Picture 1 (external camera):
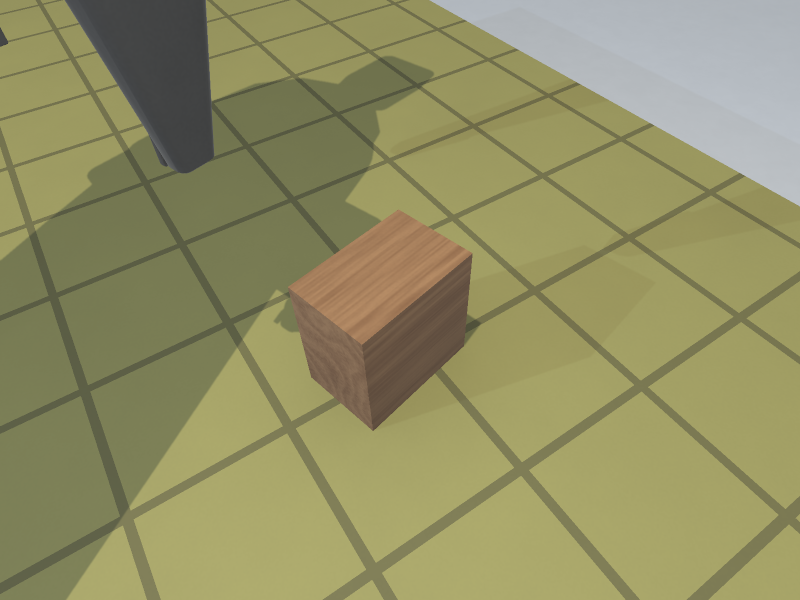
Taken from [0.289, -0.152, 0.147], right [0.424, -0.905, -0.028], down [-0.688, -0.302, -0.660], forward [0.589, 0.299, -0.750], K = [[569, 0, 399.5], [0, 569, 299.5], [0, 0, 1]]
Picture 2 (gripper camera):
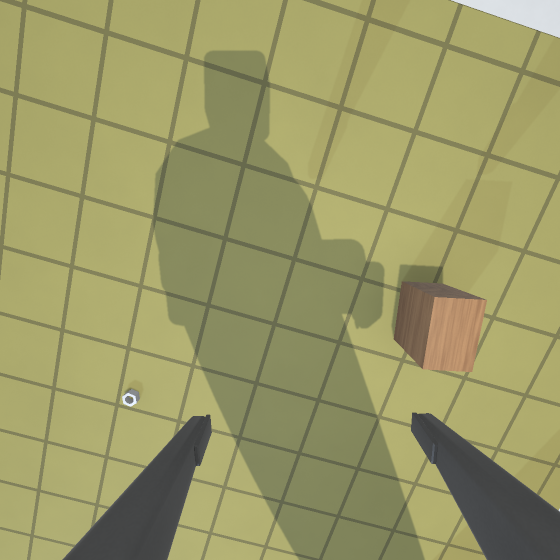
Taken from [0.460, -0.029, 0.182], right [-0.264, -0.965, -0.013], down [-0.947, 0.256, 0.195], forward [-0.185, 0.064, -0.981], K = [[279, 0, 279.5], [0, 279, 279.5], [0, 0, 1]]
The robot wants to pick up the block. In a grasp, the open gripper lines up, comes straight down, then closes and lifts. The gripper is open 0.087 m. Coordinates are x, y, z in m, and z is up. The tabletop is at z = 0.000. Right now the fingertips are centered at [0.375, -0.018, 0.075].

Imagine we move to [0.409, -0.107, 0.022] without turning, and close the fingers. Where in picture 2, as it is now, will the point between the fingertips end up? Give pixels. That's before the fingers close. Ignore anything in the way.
[435, 275]

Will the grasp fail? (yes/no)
yes

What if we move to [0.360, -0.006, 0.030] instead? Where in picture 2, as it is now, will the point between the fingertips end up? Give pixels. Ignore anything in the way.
[289, 397]

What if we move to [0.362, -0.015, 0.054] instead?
[306, 416]

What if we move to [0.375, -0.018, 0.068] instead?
[309, 411]

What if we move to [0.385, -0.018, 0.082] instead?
[306, 414]
